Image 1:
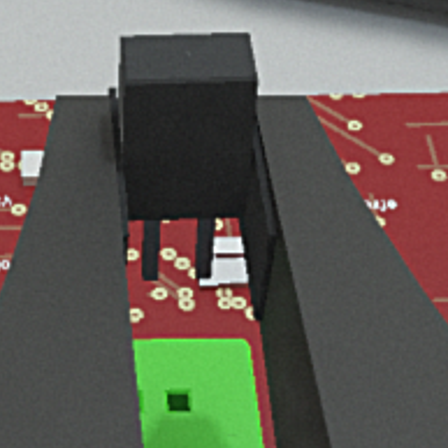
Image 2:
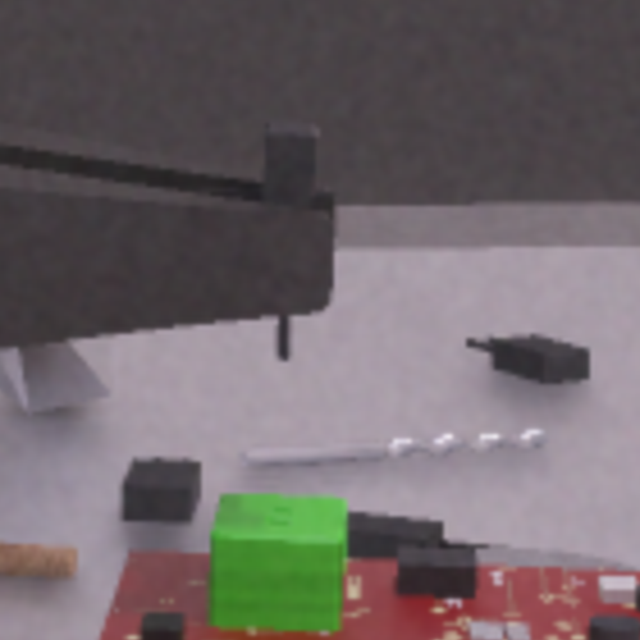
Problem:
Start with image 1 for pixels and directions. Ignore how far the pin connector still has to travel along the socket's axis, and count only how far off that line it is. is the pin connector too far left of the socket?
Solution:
no
